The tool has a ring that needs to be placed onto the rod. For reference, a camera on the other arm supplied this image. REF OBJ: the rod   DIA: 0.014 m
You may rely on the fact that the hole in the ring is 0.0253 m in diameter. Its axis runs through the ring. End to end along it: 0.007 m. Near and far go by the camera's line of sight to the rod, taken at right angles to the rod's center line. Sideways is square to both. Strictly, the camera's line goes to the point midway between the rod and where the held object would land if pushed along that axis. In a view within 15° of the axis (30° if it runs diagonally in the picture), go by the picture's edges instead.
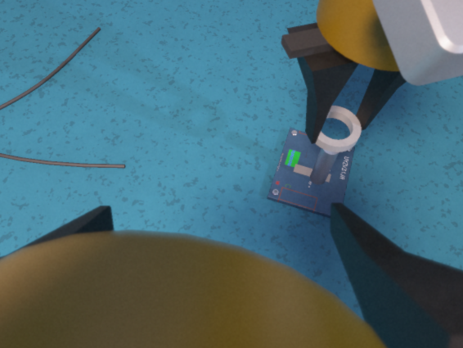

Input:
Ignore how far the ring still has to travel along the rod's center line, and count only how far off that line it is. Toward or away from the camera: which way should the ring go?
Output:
Toward the camera
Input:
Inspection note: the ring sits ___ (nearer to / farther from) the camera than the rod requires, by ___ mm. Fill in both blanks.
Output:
Farther from, 2 mm
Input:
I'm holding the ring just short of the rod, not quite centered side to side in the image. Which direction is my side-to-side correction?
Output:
Rightward.
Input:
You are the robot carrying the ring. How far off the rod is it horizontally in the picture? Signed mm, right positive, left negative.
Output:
-3 mm
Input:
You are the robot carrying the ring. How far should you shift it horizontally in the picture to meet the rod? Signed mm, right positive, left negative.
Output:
+3 mm
